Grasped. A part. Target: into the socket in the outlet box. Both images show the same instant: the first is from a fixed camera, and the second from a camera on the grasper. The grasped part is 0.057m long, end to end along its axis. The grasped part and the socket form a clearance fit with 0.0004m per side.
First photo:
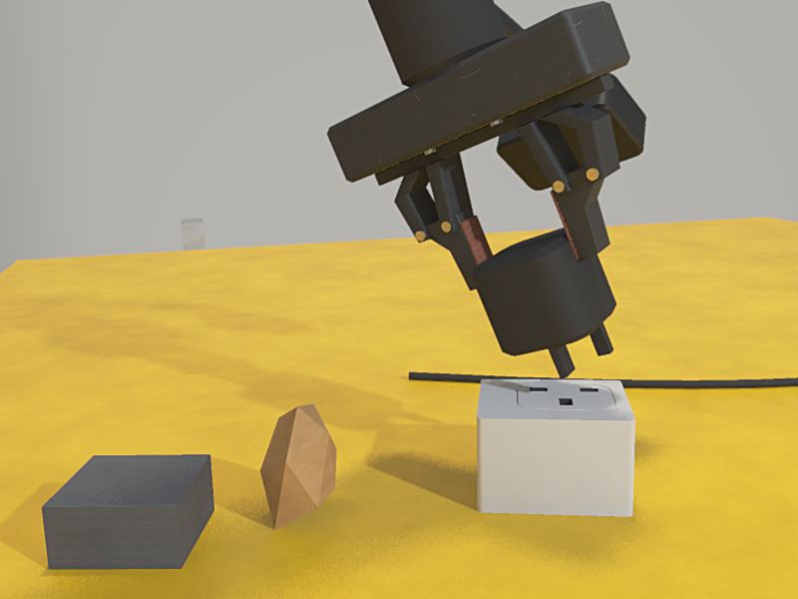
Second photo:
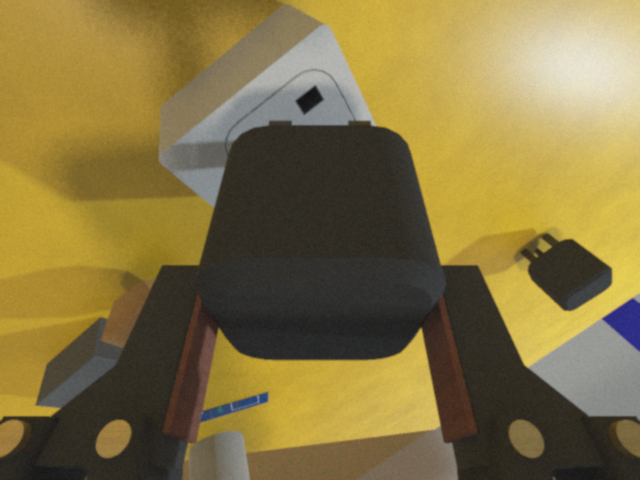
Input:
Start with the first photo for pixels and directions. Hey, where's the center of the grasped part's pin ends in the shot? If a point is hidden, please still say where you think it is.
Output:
(575, 367)
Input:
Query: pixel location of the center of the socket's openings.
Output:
(564, 396)
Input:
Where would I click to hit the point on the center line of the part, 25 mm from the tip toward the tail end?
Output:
(553, 314)
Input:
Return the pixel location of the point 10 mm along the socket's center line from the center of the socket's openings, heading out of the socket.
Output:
(565, 374)
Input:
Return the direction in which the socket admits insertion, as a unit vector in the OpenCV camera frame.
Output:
[0.03, 0.98, 0.20]
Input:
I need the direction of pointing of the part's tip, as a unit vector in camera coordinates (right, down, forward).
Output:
[0.39, 0.91, 0.12]
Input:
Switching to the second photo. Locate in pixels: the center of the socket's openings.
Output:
(297, 143)
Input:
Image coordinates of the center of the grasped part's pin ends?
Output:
(320, 153)
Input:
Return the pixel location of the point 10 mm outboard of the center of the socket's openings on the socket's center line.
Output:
(306, 157)
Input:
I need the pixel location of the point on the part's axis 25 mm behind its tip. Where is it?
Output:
(320, 214)
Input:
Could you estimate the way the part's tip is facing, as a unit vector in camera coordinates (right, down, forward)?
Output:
[0.00, -0.80, 0.60]
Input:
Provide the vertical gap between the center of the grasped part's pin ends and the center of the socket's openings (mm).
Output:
13
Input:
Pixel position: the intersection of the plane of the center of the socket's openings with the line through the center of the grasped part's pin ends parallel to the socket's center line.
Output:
(307, 135)
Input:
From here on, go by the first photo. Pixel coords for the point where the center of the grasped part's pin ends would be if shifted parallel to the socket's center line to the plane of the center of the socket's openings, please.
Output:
(574, 396)
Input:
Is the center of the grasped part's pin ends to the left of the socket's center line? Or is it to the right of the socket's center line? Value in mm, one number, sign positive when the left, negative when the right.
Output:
-4
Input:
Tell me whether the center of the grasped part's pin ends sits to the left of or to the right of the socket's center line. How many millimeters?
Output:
4 mm right
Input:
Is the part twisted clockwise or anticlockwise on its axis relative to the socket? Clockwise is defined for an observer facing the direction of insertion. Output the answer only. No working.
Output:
clockwise
